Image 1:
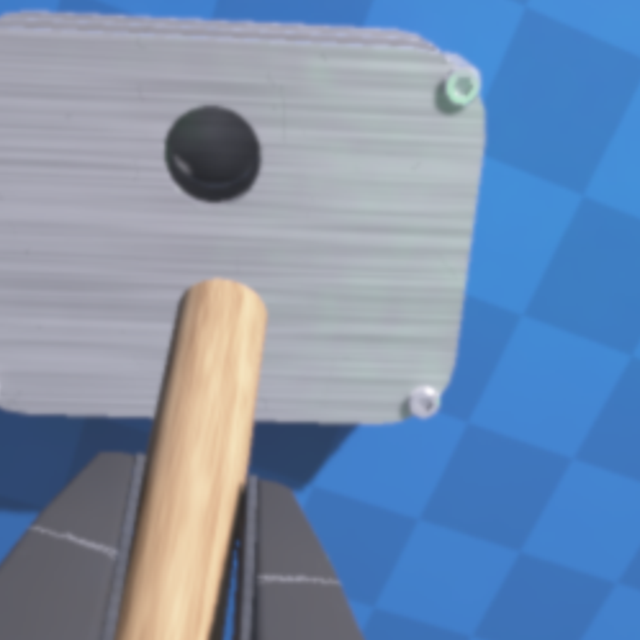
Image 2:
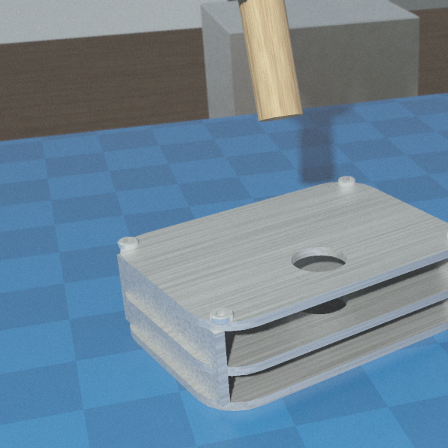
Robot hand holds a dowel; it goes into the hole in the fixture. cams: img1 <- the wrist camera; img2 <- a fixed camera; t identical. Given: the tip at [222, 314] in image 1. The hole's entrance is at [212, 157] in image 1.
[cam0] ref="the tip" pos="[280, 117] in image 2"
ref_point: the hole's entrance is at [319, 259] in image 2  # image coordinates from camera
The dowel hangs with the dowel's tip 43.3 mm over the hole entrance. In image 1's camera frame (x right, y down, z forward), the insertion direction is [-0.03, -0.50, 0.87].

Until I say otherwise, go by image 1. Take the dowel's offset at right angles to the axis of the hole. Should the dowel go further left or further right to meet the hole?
left
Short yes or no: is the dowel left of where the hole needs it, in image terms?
No
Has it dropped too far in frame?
Yes
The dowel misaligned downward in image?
Yes
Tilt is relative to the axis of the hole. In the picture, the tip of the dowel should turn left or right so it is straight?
left
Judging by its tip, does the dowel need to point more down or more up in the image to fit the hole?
down
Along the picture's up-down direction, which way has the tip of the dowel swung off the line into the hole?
Upward
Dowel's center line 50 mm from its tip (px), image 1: [175, 584]
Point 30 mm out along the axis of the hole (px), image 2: [317, 169]
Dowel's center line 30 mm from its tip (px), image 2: [264, 17]
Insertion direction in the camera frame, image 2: [0.01, 0.88, 0.47]
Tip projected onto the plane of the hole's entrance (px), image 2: [286, 246]
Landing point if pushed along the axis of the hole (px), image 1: [227, 236]
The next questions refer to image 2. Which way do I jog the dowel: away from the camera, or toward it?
toward
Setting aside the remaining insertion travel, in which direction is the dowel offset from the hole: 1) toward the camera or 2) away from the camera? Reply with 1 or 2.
2
